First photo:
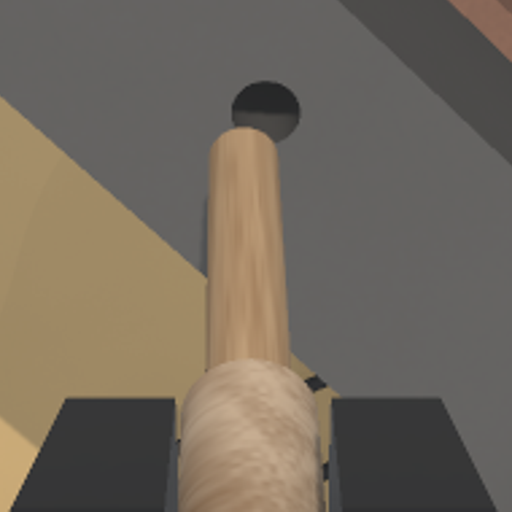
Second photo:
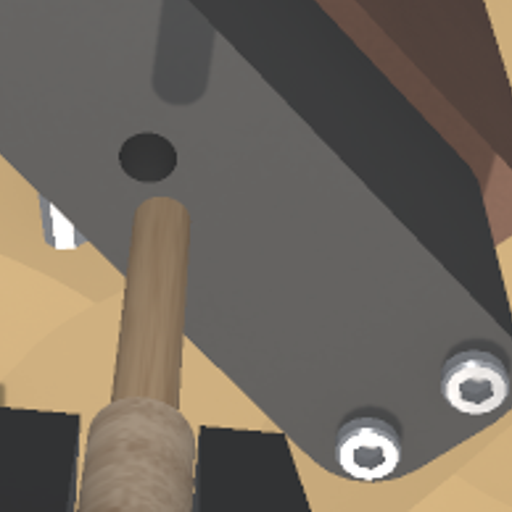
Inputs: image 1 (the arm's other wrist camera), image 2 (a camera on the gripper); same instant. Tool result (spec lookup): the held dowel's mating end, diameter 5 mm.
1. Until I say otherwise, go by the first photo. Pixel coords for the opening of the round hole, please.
(265, 112)
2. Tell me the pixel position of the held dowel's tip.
(243, 158)
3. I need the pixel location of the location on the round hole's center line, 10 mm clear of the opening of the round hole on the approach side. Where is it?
(267, 173)
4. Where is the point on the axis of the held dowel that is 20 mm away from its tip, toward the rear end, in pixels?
(247, 319)
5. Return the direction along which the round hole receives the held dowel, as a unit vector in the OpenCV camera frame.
[0.00, -0.30, 0.96]
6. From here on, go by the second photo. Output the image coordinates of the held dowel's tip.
(162, 221)
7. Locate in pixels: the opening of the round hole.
(148, 157)
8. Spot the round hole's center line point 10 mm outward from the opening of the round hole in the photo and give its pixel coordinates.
(142, 218)
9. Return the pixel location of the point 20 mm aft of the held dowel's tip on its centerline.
(148, 361)
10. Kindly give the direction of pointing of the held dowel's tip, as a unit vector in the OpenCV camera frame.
[0.11, -0.34, 0.93]
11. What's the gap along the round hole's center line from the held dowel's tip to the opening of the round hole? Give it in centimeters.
0.91 cm
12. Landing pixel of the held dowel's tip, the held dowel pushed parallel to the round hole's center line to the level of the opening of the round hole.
(165, 166)
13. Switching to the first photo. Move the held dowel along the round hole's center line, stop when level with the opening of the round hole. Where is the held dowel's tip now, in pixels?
(244, 104)
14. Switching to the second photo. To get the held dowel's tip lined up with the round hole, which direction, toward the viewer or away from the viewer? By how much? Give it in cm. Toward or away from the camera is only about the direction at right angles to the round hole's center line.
Toward, 0.07 cm
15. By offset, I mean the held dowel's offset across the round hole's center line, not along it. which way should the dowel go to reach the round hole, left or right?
left
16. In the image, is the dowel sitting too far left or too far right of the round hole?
Right
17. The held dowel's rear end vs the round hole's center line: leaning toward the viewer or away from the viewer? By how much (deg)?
Toward, 2 degrees
